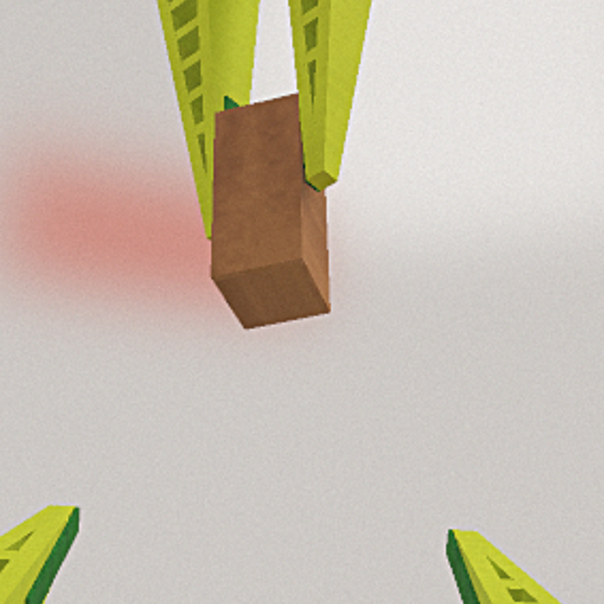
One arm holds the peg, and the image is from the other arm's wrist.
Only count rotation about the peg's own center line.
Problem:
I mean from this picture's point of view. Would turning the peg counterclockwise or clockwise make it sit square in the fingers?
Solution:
Counterclockwise
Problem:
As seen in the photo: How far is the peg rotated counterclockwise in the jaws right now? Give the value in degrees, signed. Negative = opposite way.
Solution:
-22.3
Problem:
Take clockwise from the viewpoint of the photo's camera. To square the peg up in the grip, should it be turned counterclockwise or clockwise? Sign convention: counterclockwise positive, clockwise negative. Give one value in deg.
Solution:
22.3
